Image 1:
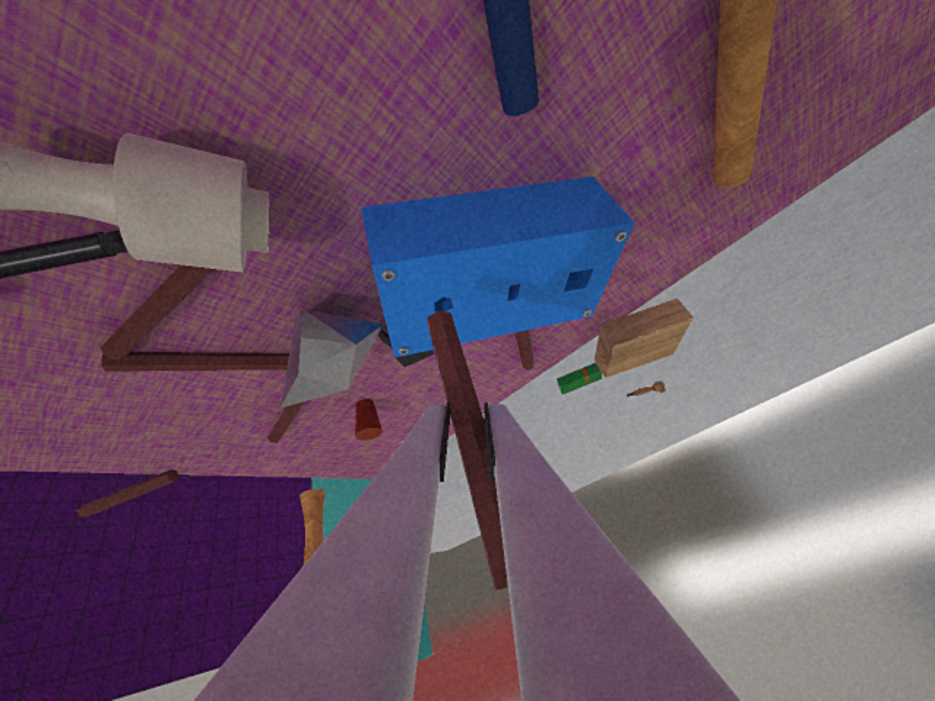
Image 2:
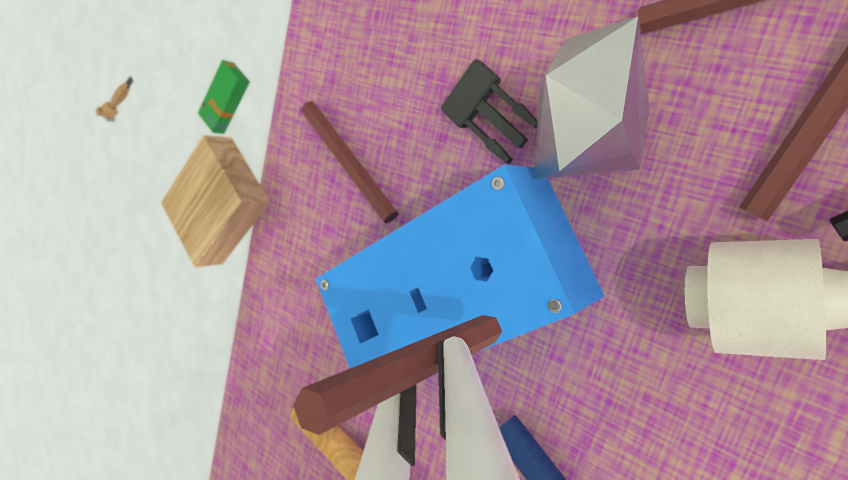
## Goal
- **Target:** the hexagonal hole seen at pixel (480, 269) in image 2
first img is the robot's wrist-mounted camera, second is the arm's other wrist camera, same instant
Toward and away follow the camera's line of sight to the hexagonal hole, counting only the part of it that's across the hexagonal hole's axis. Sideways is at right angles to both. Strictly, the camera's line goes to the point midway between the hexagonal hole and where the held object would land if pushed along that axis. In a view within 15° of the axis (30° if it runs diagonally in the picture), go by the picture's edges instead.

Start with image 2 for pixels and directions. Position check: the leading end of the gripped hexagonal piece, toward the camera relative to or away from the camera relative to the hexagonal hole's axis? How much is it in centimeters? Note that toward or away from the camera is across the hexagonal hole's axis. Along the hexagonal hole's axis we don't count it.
0.98 cm toward
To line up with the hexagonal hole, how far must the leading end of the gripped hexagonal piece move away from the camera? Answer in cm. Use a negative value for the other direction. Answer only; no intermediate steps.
0.98
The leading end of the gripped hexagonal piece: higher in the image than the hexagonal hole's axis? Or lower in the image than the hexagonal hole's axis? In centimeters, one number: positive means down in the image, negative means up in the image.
2.21
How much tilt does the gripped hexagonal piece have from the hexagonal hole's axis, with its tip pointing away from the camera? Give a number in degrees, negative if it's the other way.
1
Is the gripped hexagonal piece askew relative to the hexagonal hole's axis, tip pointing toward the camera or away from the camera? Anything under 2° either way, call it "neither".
neither
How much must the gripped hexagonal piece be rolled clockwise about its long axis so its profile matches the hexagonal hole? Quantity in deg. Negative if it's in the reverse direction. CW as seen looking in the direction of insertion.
0
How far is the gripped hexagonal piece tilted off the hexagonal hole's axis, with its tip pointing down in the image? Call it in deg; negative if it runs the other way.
0
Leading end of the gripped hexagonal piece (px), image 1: (439, 319)
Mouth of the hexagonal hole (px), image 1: (444, 305)
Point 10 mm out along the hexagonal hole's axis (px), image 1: (449, 321)
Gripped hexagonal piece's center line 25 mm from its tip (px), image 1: (454, 373)
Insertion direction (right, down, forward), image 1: [-0.27, -0.79, 0.55]
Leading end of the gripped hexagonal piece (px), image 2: (488, 328)
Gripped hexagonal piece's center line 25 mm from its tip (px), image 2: (454, 344)
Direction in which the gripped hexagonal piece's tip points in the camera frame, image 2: [0.54, -0.06, 0.84]
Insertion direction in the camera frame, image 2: [0.55, -0.07, 0.83]
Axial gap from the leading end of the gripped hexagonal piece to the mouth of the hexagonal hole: 2.77 cm
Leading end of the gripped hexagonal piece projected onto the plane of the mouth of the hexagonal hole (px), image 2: (520, 314)
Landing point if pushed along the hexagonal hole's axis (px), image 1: (424, 271)
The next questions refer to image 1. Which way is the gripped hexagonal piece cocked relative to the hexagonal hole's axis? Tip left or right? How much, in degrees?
1° right
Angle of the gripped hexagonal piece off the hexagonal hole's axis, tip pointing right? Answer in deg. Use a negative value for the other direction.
1
